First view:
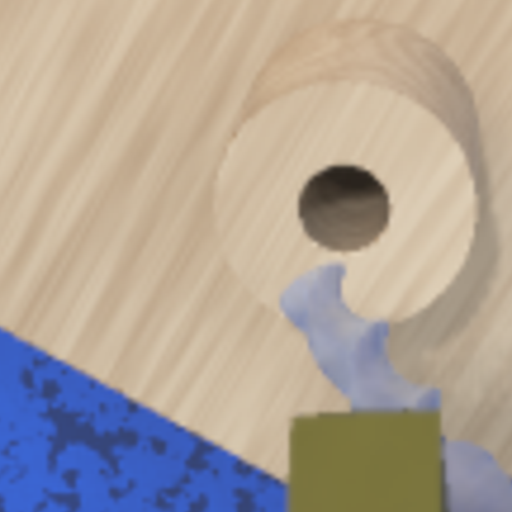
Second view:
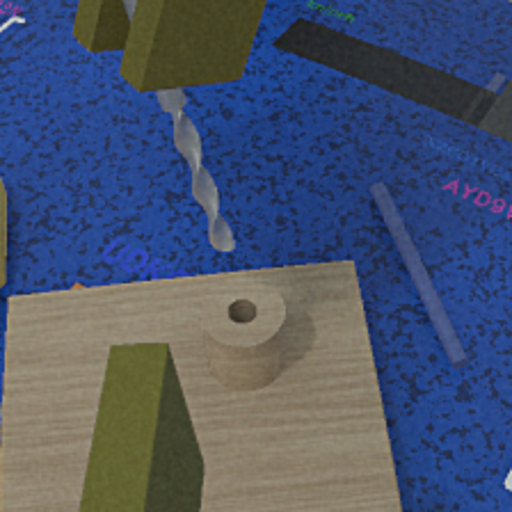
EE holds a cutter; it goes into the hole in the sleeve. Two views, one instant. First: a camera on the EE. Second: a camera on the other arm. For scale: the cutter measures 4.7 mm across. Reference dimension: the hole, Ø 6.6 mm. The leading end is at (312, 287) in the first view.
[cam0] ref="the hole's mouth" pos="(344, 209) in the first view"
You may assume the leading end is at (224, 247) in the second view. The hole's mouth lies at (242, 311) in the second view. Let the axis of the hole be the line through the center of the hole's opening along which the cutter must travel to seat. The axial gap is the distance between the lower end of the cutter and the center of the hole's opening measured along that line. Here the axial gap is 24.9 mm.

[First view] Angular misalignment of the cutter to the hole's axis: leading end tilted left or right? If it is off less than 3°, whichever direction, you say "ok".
left
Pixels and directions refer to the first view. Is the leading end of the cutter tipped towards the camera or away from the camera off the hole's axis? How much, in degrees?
away, 7°
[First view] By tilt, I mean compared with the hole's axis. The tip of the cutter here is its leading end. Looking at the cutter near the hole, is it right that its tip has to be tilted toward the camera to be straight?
Yes
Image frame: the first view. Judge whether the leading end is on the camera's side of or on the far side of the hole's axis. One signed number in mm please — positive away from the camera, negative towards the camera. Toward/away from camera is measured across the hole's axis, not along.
-3.1
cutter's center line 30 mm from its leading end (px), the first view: (433, 458)
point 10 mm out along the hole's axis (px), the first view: (335, 256)
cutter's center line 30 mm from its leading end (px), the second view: (180, 122)
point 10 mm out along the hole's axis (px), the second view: (240, 283)
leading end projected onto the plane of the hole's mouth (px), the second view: (231, 319)
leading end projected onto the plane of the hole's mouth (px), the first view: (338, 166)
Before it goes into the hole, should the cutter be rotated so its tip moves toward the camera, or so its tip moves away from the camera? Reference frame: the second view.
It should be rotated so its tip moves away from the camera.
